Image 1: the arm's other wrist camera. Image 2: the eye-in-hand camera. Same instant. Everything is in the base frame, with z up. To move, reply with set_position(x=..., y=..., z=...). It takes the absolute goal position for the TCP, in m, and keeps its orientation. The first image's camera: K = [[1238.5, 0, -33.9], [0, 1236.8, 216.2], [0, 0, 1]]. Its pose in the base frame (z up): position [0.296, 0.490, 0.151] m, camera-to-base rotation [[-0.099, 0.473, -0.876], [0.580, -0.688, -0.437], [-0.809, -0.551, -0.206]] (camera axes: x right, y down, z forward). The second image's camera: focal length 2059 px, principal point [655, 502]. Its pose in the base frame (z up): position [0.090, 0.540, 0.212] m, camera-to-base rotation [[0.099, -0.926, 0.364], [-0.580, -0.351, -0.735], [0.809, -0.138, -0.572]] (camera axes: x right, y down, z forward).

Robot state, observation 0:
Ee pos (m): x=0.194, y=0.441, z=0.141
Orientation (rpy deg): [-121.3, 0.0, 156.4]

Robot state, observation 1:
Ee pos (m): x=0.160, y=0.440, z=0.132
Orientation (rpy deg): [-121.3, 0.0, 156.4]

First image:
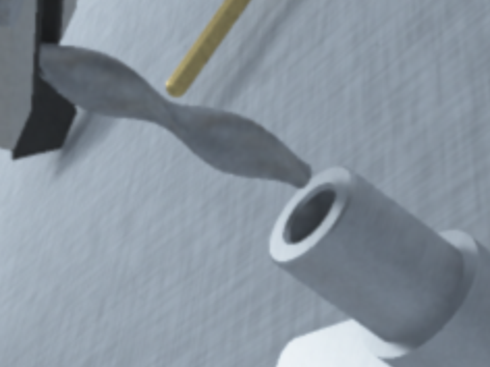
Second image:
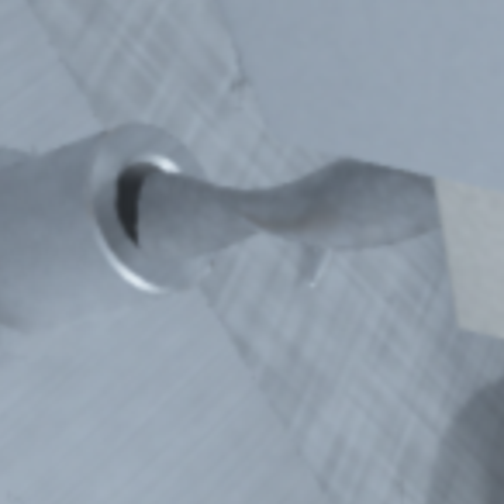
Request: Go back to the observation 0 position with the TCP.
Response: set_position(x=0.194, y=0.441, z=0.141)

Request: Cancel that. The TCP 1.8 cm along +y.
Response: set_position(x=0.160, y=0.458, z=0.132)

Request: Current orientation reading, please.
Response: [-121.3, 0.0, 156.4]
